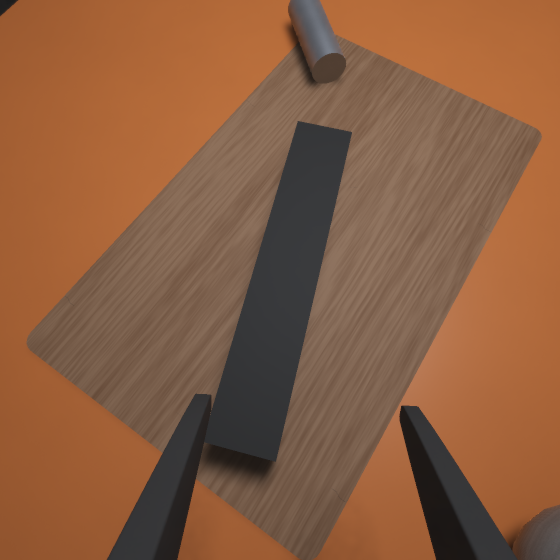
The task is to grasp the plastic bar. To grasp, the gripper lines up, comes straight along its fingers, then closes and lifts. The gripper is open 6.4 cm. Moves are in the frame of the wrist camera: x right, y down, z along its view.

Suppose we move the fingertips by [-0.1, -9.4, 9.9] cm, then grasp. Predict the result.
The fingers miss it, and close on air.

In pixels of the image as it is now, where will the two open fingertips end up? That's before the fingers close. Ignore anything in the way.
[238, 188] and [349, 193]

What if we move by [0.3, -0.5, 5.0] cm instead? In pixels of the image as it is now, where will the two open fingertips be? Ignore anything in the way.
[235, 358] and [374, 366]

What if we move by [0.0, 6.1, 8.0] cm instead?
[236, 471] and [356, 478]

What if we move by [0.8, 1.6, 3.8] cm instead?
[244, 413] and [393, 421]

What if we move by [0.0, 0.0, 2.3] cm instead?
[221, 382] and [383, 391]
